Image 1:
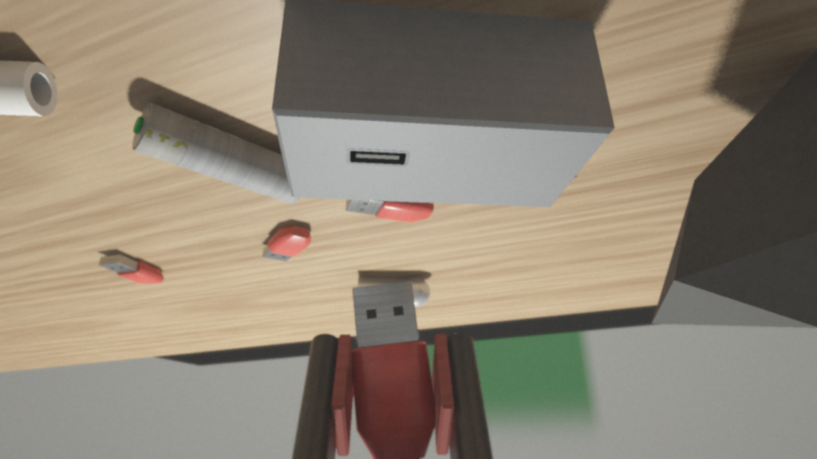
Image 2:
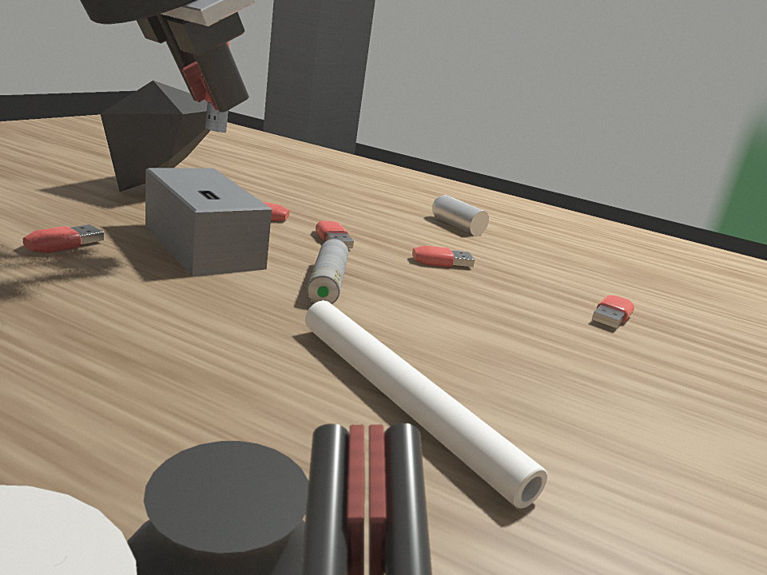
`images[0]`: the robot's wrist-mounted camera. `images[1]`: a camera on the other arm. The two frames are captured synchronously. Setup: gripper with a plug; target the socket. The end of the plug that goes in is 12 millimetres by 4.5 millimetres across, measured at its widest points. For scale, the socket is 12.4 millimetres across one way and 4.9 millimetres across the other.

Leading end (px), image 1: [382, 286]
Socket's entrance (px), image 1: [377, 157]
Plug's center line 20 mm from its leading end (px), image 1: [393, 388]
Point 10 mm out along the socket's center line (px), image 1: [377, 197]
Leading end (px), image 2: [215, 130]
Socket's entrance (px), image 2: [209, 195]
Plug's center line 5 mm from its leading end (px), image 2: [216, 119]
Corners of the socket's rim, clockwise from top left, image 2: [199, 191], [209, 191], [219, 198], [208, 199]
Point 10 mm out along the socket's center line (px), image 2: [210, 173]
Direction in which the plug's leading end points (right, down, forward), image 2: [-0.15, 0.96, 0.24]
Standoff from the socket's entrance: 29.3 mm
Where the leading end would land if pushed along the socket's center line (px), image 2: [212, 194]
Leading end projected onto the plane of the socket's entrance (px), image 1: [383, 162]
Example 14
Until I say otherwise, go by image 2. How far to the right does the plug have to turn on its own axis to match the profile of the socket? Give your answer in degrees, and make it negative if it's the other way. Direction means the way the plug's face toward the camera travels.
-5
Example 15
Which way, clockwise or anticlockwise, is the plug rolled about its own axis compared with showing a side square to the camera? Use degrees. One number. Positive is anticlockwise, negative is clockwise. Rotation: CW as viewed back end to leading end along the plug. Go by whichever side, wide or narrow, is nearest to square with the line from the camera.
27
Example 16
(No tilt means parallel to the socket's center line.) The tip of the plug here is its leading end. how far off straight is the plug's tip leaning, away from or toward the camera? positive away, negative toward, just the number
-8°
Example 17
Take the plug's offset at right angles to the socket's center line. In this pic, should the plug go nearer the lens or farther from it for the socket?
Nearer
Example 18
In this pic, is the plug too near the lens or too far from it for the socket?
Too far
